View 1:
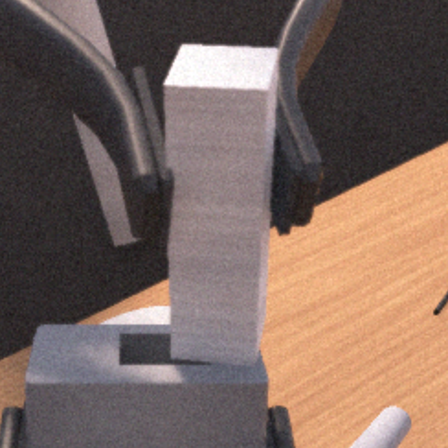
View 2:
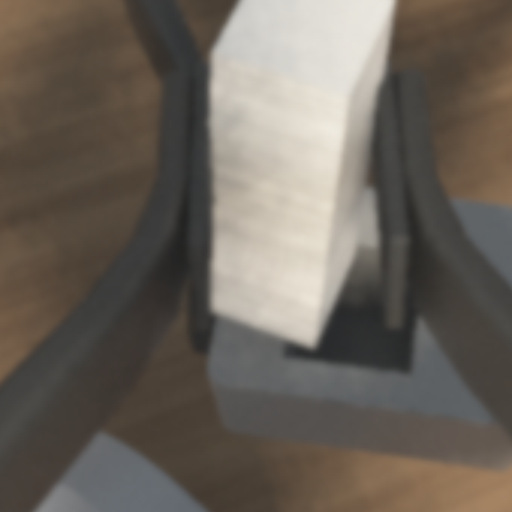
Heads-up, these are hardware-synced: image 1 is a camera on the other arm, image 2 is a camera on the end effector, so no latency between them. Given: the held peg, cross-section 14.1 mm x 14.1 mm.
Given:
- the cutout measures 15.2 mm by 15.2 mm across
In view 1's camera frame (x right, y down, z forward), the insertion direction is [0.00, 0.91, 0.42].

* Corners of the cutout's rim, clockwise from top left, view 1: (120, 332), (205, 332), (211, 364), (119, 364)
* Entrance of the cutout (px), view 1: (163, 348)
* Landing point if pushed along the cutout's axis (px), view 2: (280, 286)
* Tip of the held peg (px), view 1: (219, 336)
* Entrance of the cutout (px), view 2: (355, 304)
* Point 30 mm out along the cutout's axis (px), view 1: (166, 172)
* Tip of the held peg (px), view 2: (279, 281)

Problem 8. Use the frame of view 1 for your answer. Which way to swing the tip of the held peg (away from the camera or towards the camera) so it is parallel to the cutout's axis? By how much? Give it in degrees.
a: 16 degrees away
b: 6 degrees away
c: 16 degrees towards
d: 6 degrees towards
c
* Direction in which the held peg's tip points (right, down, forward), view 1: [0.05, 0.76, 0.65]
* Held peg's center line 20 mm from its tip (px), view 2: (289, 184)

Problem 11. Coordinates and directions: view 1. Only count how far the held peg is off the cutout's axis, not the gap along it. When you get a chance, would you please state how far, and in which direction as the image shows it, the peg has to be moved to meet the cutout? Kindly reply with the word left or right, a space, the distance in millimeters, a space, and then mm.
left 9 mm

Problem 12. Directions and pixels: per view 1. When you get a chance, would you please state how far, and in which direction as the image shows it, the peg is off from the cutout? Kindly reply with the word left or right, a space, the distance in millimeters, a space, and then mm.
right 9 mm

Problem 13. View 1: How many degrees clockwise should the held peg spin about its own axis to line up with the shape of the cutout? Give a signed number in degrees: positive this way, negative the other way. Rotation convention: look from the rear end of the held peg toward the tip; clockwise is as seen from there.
-13

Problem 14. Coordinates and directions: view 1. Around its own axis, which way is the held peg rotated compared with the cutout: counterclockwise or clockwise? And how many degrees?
13 degrees clockwise
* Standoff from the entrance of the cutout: 2 mm

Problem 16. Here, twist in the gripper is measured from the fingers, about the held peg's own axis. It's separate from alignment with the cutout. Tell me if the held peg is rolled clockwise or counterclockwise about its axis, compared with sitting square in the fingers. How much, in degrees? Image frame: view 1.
22 degrees clockwise
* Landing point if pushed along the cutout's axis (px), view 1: (218, 349)
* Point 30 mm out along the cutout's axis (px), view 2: (358, 223)

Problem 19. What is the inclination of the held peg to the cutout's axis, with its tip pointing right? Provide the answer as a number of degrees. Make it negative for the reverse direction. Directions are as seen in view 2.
-5
